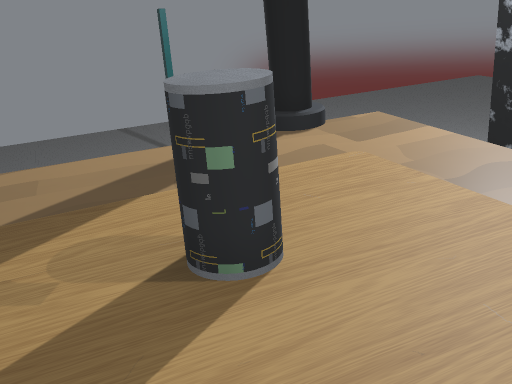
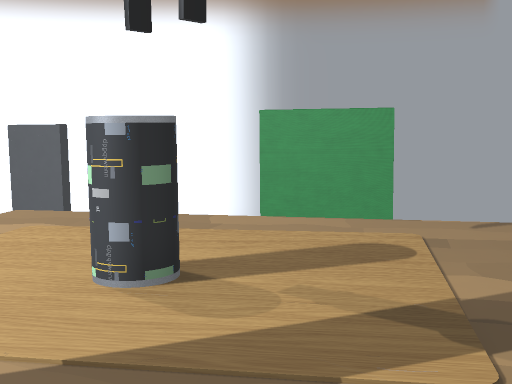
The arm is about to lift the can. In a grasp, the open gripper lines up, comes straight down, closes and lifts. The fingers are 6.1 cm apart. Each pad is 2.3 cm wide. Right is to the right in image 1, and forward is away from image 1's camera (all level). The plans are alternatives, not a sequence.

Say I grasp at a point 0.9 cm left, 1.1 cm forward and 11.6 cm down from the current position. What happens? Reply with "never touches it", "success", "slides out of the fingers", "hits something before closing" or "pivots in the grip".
slides out of the fingers

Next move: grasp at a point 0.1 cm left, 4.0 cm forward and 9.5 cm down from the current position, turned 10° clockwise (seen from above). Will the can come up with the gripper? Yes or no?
No

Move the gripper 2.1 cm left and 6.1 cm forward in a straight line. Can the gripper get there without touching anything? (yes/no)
yes
